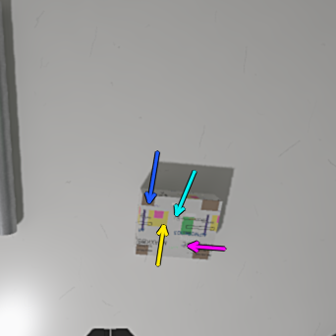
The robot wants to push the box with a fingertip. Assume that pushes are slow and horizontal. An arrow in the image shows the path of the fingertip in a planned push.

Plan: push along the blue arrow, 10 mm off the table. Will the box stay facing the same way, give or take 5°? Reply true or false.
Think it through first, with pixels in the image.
The push goes from (157, 152) to (149, 201).
In the image, it goes mostly down.
The center of mass is at (175, 223).
The push's line passes left of the center of mass.
Pushing down, left of the center of mass, turns it counterclockwise.
Answer: false
